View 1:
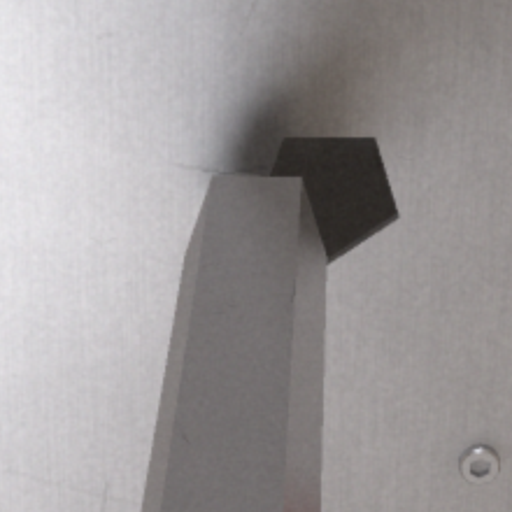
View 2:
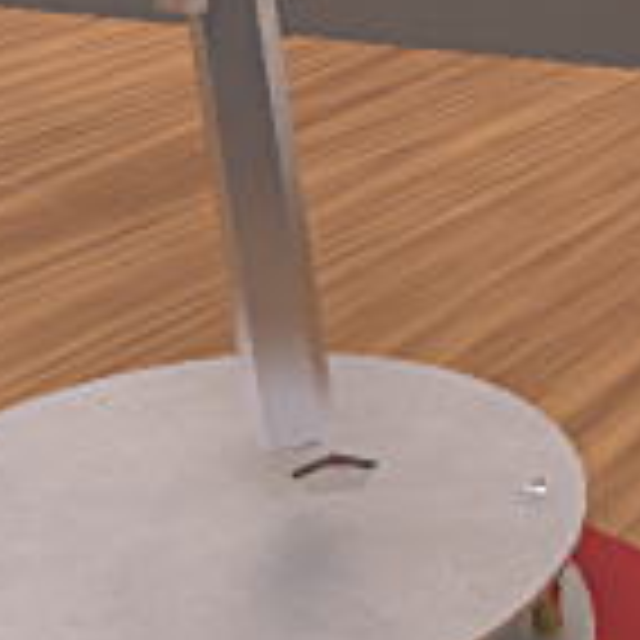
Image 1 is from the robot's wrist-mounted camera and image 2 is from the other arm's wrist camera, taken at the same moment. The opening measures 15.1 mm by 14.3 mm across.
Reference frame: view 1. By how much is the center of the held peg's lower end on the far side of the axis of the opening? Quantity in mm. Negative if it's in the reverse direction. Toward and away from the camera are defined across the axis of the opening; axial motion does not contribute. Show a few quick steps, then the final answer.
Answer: View 1: tip at (256, 230), opening at (327, 195)
View 2: tip at (294, 435), opening at (335, 474)
Let g be the gap along the axis, d the offset away from view 1's camera, and s the offset to the right in view 1
s ≈ -7.5 mm
In view 1 it looks 2.4 mm out along the axis: 0.38 g + 0.93 d + 0.04 s = 2.4
In view 2 it looks 6.7 mm out along the axis: 0.9 g - 0.32 d + 0.3 s = 6.7
Solving: g = 9.6 mm, d = -1.0 mm
Answer: -1.0
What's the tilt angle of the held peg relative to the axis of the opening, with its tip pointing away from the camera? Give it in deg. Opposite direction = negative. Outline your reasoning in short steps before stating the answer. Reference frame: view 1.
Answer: If it were straight, the held peg would be seen about 23° from end-on
It's seen about 21° from end-on
Its rear end leans 23 - 21 = 2° toward the camera, so its tip points away from the camera
Answer: 2
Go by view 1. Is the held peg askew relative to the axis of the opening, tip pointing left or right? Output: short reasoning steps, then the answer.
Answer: Tip at (256, 230)
50 mm back along its center line: (234, 453)
If it were straight, that would be at (270, 471)
The difference has a component of 34.1 px left
At about 12.39 px/mm, that's 34.1 / 12.39 = 2.8 mm
Its rear end leans asin(2.8 / 50) = 3° that way, so its tip points right
Answer: Right
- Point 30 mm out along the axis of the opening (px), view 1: (344, 318)
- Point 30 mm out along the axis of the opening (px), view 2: (322, 303)
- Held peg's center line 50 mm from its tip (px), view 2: (250, 145)
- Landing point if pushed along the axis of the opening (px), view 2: (299, 490)
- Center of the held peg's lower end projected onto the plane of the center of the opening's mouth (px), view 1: (254, 194)
